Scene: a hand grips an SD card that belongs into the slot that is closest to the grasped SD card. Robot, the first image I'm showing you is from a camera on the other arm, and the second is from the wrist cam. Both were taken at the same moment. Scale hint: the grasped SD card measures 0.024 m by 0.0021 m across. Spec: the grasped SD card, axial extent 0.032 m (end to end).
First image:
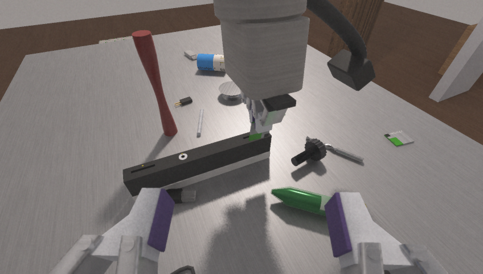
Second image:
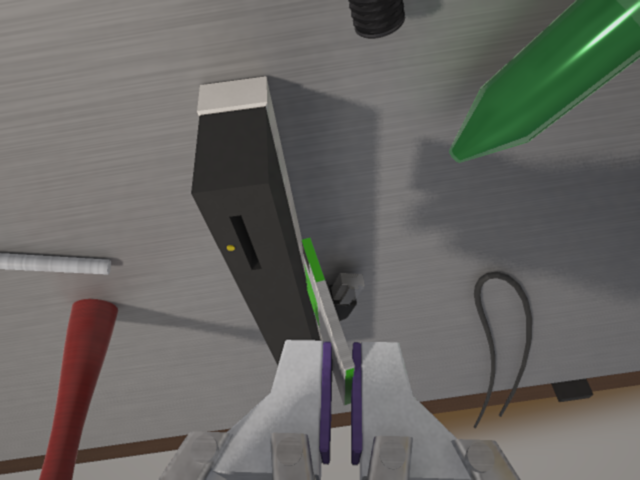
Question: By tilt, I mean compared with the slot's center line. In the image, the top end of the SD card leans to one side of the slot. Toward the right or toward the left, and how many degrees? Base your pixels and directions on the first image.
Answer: Toward the right, 4.8°

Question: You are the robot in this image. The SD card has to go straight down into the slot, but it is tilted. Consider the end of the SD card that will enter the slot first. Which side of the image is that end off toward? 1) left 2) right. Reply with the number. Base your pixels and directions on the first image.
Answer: 1

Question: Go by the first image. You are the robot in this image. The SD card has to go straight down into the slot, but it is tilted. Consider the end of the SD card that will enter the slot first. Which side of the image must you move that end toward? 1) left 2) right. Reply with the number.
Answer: 2

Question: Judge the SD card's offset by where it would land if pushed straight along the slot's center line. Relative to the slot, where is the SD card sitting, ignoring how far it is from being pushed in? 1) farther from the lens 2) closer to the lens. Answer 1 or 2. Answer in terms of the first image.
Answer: 2

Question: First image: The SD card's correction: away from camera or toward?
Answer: Away from the camera.

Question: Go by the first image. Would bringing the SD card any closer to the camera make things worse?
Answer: Yes

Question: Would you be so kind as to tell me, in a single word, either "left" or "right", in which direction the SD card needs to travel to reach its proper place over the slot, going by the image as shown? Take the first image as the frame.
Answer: left

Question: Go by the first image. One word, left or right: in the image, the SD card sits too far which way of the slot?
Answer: right

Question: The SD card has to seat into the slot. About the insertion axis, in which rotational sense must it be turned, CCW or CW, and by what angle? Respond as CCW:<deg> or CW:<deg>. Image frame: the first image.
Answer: CCW:3.2

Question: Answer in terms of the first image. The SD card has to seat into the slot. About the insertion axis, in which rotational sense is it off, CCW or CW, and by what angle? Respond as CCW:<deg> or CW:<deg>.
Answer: CW:3.2

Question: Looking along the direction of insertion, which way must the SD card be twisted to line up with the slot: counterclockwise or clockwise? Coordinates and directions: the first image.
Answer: counterclockwise

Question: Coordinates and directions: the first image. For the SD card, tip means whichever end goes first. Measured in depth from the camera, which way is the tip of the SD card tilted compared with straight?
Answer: Away from the camera
